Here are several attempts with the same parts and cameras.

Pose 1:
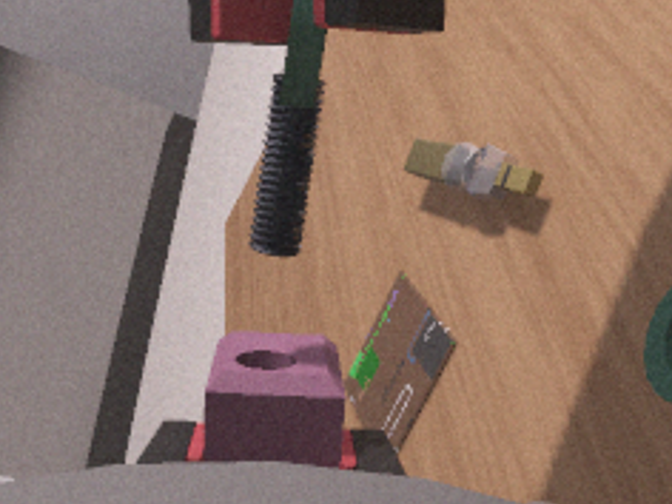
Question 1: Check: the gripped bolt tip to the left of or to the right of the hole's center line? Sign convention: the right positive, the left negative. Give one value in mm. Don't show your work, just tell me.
0.5

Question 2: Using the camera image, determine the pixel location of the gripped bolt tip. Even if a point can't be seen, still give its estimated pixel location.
x=274, y=249

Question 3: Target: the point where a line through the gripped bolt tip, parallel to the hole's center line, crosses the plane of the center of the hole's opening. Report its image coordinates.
x=269, y=354

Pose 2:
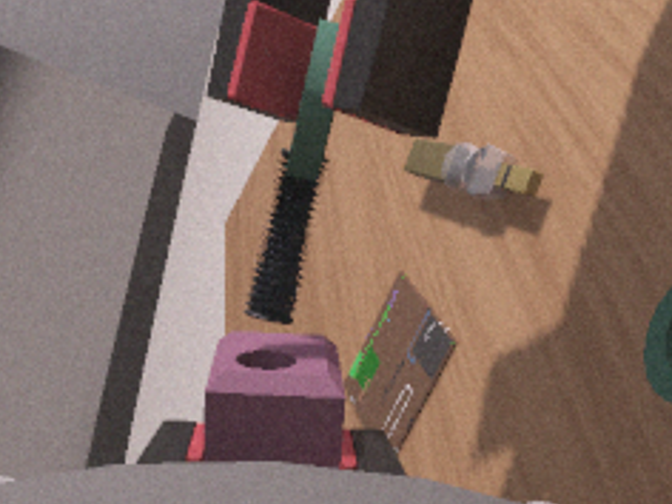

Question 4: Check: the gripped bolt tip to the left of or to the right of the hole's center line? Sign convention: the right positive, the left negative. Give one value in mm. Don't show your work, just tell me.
0.1

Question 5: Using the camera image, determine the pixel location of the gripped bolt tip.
x=267, y=318

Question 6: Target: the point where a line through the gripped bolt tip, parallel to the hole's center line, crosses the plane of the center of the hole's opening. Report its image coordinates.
x=266, y=350

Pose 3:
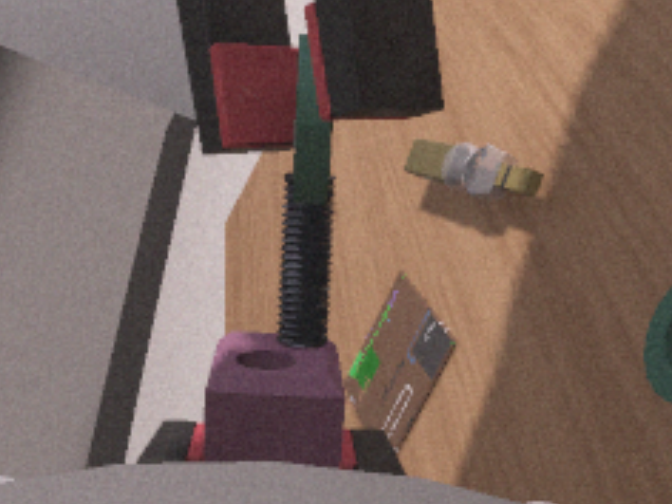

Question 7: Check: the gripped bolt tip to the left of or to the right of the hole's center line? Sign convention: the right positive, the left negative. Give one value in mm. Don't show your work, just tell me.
5.3

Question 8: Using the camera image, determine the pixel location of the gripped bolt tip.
x=301, y=342

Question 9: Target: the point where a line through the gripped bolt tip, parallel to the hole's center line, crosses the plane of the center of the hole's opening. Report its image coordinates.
x=301, y=353

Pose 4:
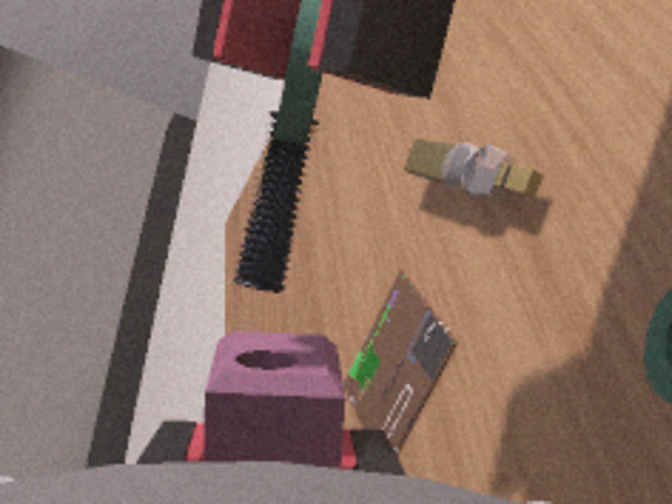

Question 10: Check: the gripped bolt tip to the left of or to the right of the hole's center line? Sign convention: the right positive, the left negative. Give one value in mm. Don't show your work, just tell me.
-1.5

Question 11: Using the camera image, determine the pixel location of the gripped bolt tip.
x=258, y=286

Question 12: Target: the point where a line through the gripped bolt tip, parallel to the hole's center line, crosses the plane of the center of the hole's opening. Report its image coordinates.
x=255, y=356

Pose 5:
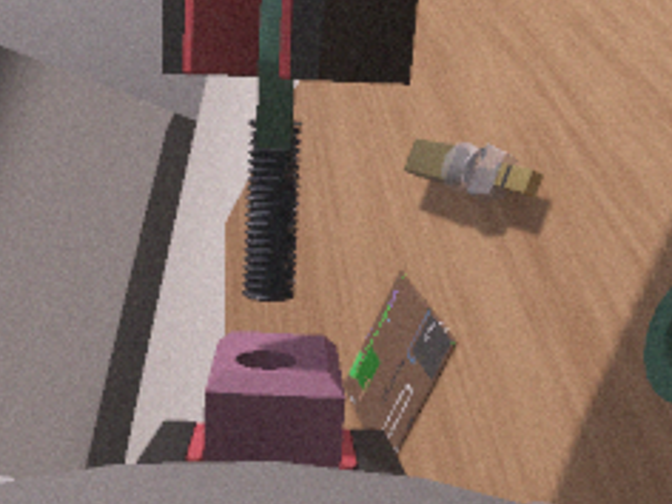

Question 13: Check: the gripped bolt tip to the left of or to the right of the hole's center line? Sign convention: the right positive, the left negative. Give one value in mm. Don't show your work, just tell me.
0.0

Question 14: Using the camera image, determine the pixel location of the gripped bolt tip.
x=268, y=295

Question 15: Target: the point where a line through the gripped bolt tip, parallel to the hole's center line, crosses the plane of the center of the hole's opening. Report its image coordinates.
x=265, y=359

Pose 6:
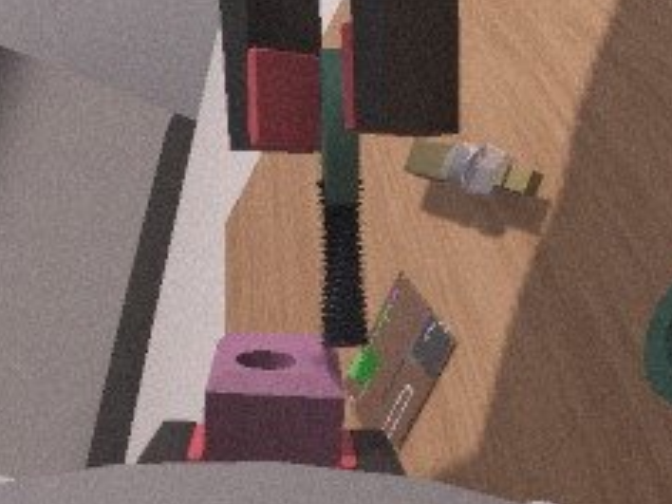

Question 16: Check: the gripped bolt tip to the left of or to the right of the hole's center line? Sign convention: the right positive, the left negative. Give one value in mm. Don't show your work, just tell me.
11.9

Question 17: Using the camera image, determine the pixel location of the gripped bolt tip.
x=344, y=344

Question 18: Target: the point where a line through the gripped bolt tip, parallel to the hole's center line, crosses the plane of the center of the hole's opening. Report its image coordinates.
x=344, y=350

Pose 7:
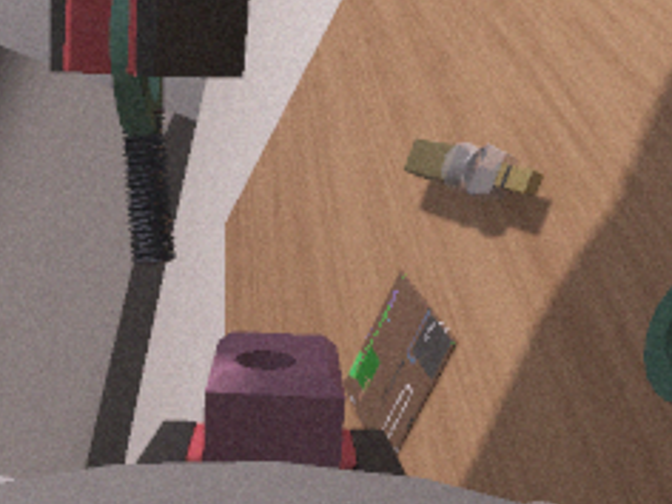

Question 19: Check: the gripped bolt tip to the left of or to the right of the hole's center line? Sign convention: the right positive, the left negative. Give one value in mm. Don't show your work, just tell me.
-18.2

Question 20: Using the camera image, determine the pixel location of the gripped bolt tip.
x=153, y=259

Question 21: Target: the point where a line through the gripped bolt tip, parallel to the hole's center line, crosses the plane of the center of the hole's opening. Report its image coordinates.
x=152, y=313
